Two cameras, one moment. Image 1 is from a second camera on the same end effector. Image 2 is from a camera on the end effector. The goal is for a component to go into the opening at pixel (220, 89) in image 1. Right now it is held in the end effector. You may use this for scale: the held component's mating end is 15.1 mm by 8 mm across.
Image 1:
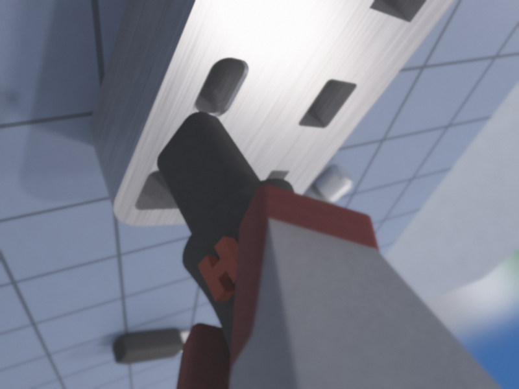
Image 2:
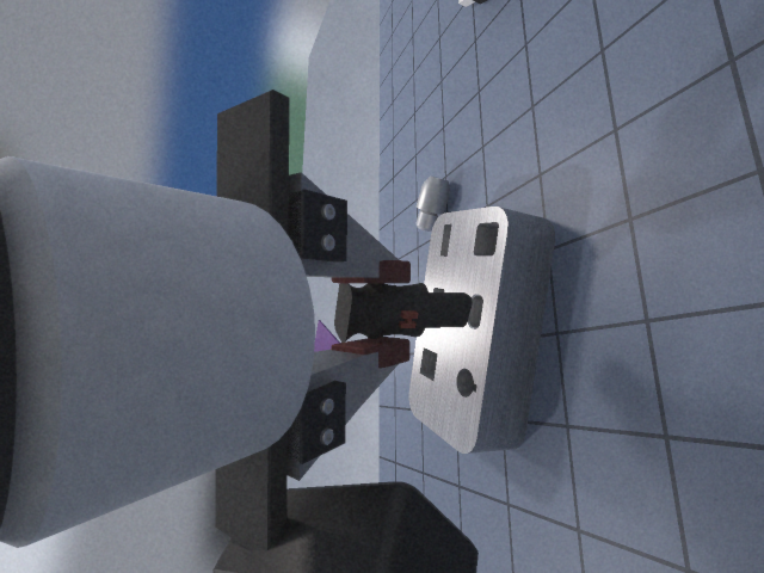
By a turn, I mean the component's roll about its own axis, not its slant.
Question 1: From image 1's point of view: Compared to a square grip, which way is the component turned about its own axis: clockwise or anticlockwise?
Clockwise
